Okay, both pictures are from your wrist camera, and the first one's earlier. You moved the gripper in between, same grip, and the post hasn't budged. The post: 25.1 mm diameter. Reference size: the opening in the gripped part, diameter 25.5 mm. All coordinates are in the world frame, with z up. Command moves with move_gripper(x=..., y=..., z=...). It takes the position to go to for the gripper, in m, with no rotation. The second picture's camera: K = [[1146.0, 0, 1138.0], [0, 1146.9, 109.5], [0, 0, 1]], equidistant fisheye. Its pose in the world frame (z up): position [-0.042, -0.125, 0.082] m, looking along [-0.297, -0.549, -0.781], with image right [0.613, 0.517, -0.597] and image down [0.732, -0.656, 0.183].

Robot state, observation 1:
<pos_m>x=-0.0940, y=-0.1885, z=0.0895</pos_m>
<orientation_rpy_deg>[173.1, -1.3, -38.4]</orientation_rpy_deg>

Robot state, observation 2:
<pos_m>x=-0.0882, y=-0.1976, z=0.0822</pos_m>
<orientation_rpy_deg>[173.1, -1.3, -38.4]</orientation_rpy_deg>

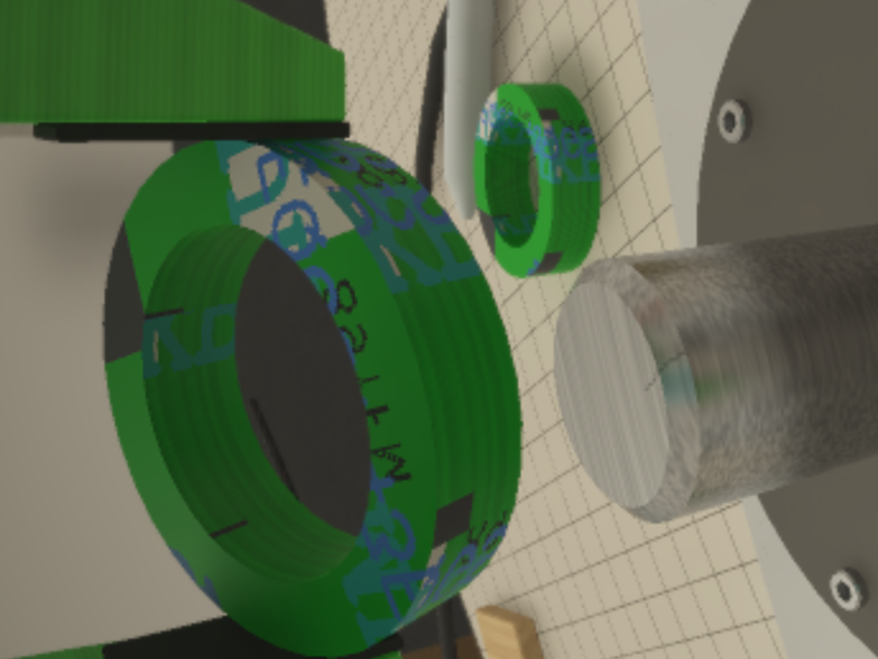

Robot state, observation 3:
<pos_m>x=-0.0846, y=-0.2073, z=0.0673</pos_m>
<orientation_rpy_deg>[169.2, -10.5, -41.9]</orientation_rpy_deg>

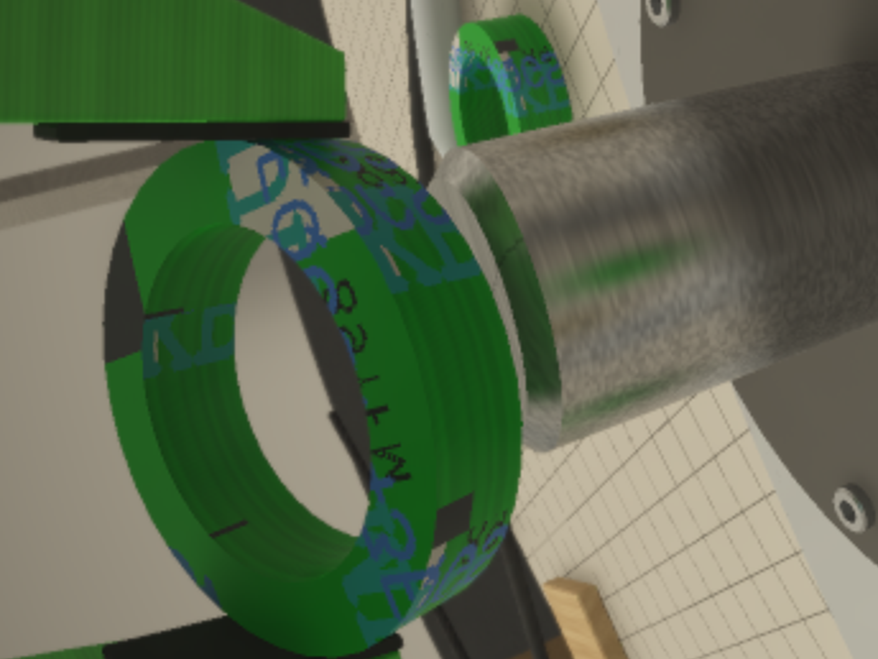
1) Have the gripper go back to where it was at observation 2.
move_gripper(x=-0.0882, y=-0.1976, z=0.0822)
